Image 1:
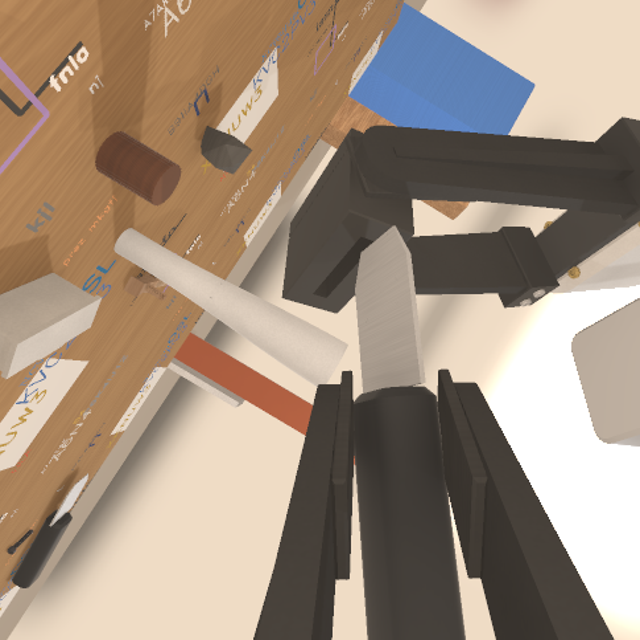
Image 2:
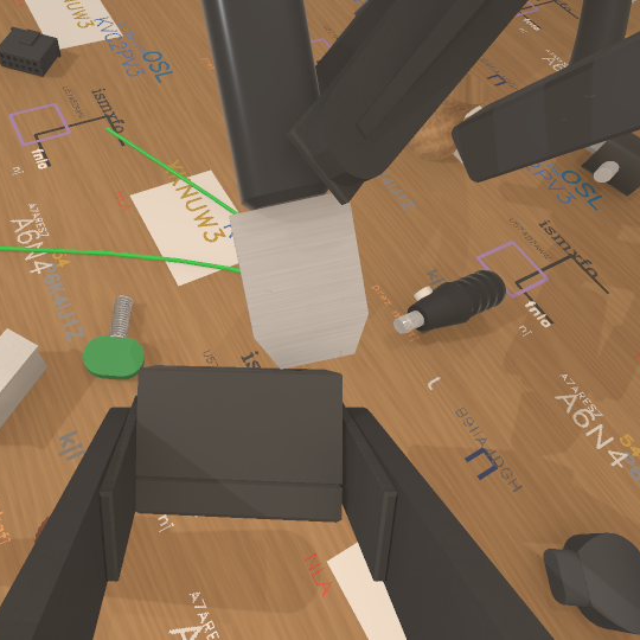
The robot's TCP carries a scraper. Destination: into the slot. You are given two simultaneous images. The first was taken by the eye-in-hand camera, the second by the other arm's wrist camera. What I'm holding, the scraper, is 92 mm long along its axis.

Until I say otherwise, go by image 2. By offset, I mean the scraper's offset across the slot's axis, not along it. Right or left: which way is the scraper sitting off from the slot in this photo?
right
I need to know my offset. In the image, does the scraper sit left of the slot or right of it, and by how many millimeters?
Right of it, 16.8 mm
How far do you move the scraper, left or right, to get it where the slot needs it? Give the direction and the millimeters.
16.8 mm left
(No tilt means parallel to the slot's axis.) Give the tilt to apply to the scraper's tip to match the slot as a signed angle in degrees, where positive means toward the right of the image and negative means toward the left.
-11°
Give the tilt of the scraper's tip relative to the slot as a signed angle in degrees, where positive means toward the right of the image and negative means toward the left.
+11°
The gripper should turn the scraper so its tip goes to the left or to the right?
So the tip goes to the left.
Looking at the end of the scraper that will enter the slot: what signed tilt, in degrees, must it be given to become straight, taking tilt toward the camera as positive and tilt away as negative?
14°
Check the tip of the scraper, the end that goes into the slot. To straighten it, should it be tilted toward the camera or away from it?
Toward the camera
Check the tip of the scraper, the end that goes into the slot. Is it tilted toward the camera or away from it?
Away from it
